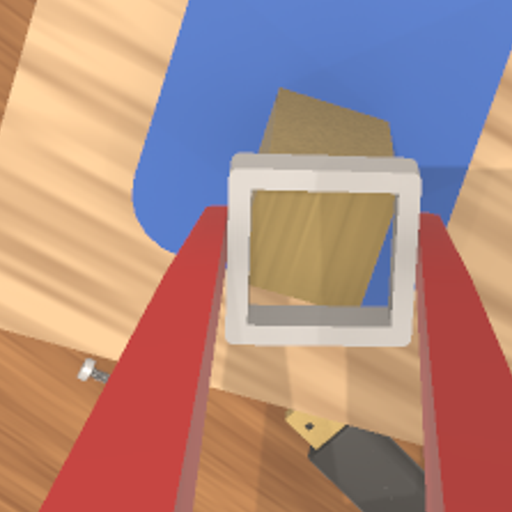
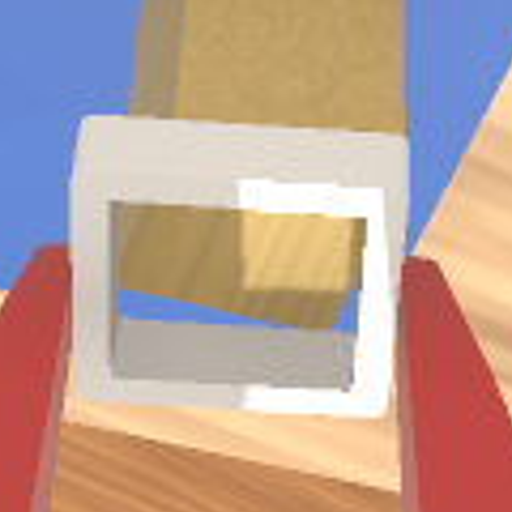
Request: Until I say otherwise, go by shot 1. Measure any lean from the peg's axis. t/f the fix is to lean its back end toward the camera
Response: true
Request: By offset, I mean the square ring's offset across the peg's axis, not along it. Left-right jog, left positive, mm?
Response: 1 mm
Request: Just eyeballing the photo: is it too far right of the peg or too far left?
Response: It's too far right.
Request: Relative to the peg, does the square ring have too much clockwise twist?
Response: No.
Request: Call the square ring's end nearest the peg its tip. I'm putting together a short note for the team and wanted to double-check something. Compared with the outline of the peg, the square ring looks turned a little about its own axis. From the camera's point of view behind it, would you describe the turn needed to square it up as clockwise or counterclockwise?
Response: Clockwise
